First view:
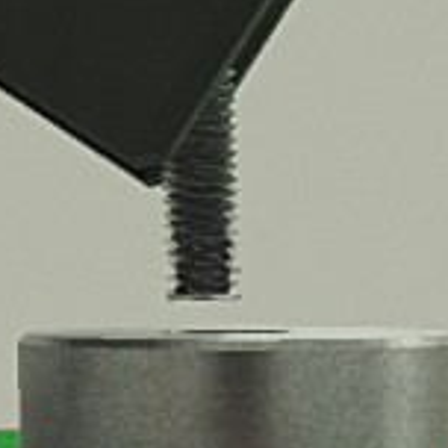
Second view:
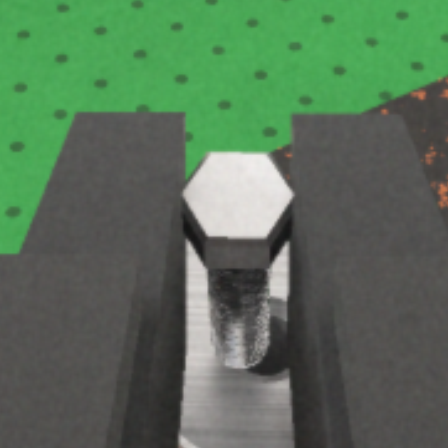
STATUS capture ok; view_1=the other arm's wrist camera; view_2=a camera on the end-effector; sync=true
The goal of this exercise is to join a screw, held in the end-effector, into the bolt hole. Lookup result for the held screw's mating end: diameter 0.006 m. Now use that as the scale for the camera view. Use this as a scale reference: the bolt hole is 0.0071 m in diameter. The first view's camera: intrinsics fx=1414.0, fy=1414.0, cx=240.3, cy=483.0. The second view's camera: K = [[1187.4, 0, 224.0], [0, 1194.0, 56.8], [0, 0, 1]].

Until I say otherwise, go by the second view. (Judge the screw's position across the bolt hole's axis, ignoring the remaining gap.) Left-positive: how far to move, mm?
-2.6 mm
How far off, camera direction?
1.7 mm too close to the camera.
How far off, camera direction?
1.7 mm too close to the camera.
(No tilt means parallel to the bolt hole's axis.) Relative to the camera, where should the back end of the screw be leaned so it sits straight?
Away from the camera
